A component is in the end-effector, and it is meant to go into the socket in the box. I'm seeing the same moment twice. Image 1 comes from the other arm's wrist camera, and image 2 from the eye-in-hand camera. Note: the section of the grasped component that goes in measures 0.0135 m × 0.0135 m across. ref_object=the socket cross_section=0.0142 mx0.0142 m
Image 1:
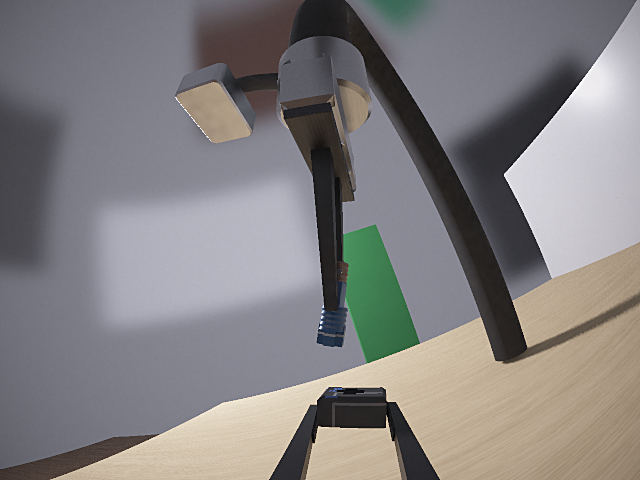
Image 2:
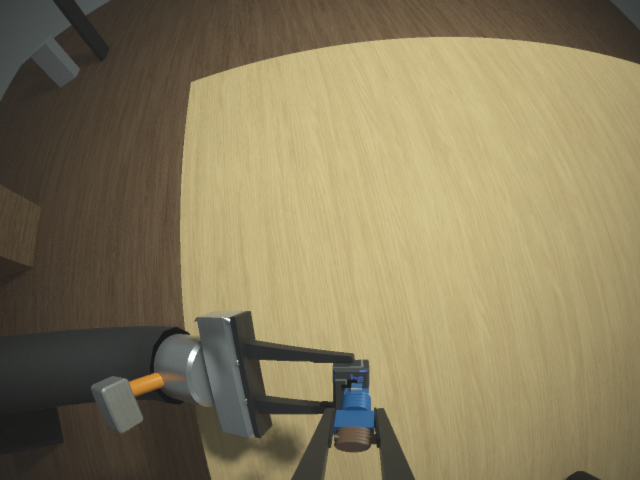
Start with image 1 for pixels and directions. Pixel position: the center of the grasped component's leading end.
[329, 344]

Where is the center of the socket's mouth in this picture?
[350, 391]

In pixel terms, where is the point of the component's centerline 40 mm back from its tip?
[340, 270]

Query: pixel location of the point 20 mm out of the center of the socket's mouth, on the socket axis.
[350, 353]

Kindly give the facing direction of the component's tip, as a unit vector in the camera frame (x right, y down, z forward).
[-0.14, 0.97, -0.18]

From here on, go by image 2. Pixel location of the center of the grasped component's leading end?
[357, 392]

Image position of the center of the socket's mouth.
[351, 388]

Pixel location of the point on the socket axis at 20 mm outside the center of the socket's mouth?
[351, 404]

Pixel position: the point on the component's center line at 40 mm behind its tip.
[352, 441]

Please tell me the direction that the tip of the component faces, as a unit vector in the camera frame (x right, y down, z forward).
[0.15, -0.16, 0.97]

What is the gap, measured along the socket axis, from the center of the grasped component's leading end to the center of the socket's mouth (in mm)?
24.4 mm

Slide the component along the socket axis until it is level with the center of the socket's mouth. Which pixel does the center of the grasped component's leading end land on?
[356, 374]

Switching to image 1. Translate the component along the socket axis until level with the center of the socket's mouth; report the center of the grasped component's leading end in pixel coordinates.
[329, 389]

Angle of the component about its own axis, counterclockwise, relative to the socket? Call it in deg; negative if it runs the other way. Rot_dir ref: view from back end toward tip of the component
0

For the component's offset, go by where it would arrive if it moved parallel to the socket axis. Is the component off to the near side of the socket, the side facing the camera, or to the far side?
far

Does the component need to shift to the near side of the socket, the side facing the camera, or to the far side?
near

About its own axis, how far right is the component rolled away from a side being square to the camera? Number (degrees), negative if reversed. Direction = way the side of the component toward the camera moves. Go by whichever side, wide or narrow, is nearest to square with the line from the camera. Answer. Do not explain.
-9

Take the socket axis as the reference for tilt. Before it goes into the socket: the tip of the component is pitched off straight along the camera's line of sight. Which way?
Away from the lens

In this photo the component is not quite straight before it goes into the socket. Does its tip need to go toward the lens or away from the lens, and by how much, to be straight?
Toward the lens, 4°

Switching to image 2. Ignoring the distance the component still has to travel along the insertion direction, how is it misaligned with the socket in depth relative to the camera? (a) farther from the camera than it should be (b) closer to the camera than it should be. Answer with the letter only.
b

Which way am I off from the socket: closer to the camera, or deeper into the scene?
Closer to the camera.
